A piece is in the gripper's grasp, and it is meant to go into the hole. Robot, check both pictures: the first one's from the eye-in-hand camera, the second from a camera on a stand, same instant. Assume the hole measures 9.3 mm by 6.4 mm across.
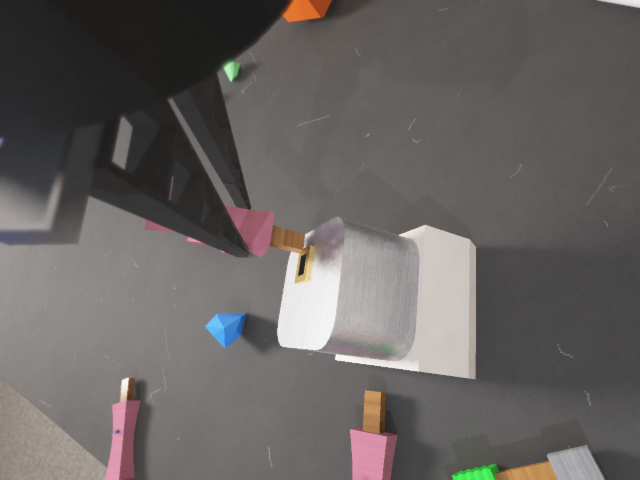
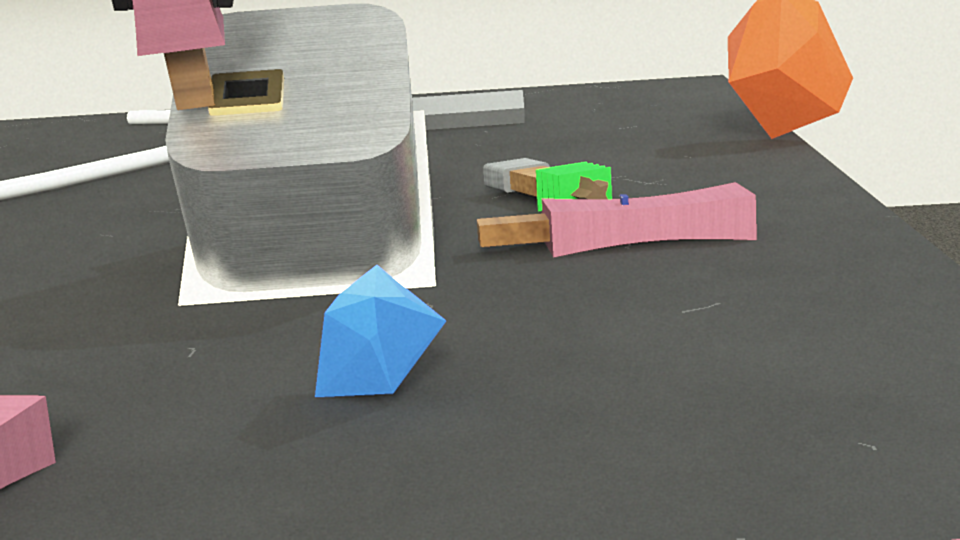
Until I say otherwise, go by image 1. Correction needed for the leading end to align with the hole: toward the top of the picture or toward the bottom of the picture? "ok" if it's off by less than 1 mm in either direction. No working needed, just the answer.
Down

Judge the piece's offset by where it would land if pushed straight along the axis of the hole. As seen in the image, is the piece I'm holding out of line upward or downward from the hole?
upward

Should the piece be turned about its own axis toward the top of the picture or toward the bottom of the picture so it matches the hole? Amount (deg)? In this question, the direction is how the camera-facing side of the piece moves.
Down, 6 degrees

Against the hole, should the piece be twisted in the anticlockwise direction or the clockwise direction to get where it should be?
clockwise

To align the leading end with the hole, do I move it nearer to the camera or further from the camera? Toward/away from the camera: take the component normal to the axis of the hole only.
Nearer

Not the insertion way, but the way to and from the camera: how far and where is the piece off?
6.6 mm too far from the camera

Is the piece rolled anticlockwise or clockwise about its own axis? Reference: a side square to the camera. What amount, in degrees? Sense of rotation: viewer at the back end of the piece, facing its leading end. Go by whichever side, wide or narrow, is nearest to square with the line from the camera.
Anticlockwise, 23 degrees

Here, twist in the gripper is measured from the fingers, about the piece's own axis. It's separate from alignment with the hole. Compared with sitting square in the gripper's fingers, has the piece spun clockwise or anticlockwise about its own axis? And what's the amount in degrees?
0 degrees

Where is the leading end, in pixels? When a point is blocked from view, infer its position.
[302, 243]

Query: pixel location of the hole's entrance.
[302, 264]

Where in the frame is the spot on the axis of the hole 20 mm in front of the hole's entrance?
[259, 254]

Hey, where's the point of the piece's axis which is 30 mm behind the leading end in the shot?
[239, 227]

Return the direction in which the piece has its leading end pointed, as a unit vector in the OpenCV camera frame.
[0.90, 0.24, 0.37]

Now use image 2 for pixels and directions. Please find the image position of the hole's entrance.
[245, 88]

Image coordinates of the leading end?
[195, 101]

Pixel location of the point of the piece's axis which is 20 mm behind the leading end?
[178, 23]

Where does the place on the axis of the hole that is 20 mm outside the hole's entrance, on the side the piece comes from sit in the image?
[231, 10]

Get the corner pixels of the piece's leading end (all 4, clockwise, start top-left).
[177, 97], [212, 92], [213, 105], [177, 110]

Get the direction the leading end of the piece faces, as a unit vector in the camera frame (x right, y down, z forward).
[0.04, 0.73, 0.68]

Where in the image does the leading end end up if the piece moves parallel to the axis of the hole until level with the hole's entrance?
[195, 101]

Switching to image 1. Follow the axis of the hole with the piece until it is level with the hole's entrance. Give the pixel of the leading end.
[302, 243]
